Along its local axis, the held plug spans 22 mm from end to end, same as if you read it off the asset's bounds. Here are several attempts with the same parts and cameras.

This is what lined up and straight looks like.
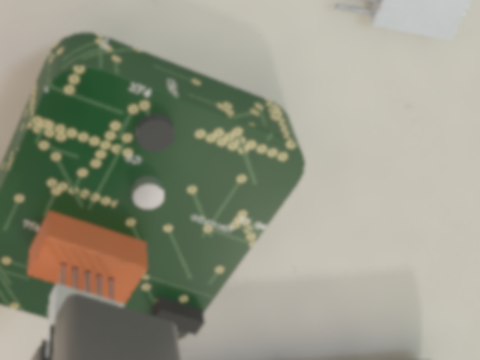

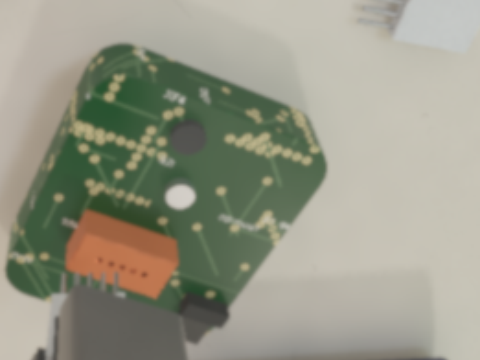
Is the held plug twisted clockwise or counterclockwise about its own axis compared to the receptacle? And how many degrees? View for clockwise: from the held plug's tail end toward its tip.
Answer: Counterclockwise, 26°

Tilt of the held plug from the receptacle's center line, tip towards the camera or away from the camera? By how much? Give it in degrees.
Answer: Away, 1°

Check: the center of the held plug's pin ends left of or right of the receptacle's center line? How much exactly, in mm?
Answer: Left, 6.4 mm

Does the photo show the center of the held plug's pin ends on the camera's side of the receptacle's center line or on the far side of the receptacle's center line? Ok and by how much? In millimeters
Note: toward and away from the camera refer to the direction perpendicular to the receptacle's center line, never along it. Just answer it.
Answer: Camera's side, 5.9 mm

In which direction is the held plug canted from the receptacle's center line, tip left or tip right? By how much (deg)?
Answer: Right, 1°

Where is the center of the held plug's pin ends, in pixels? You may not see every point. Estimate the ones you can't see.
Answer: (90, 274)

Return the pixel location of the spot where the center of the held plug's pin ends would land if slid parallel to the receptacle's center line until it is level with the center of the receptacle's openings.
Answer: (91, 246)

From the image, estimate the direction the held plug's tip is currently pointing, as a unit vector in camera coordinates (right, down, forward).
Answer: [0.04, -0.60, 0.80]

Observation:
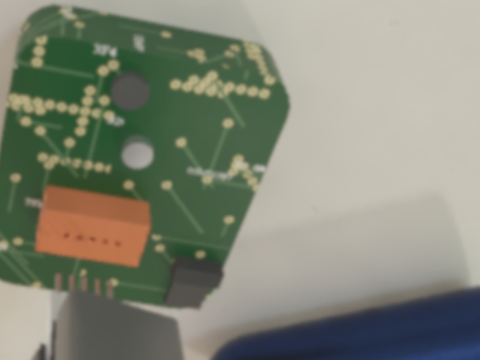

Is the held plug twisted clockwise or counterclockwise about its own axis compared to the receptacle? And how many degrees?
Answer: 0°

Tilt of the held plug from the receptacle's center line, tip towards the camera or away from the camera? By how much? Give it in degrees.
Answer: Away, 5°

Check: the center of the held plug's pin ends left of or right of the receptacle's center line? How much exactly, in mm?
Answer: Left, 1.5 mm

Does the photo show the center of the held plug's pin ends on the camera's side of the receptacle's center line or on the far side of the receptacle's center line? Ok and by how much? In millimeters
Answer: Far side, 5.4 mm

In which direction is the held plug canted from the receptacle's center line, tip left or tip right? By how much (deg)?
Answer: Left, 2°

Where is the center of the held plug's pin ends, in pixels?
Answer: (84, 279)

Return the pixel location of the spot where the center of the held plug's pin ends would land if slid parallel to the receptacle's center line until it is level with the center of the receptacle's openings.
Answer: (84, 260)

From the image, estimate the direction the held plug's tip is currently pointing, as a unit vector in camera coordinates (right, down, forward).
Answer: [-0.03, -0.55, 0.84]
